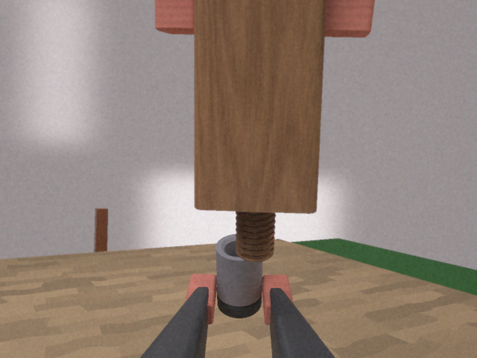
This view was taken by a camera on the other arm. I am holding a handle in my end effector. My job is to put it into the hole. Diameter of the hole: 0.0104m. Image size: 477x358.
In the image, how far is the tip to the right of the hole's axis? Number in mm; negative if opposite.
4
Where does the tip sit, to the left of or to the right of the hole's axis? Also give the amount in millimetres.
4 mm right
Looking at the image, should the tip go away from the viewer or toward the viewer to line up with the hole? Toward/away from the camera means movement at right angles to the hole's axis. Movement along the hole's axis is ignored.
away
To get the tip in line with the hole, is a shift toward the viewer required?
no
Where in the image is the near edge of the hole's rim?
[239, 255]
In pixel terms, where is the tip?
[254, 251]
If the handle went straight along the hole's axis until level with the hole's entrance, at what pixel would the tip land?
[253, 303]
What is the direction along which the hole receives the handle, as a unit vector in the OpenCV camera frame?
[0.00, 0.91, 0.41]
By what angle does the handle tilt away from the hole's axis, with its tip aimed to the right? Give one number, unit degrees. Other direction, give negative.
0
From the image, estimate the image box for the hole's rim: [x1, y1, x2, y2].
[224, 237, 254, 255]
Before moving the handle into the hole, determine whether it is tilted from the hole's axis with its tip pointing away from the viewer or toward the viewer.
toward
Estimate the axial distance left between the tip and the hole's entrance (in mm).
17
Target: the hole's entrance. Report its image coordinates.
[239, 246]
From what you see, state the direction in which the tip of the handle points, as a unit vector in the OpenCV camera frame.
[0.00, 0.92, 0.38]
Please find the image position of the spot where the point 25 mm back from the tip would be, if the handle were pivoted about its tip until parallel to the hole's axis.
[257, 159]
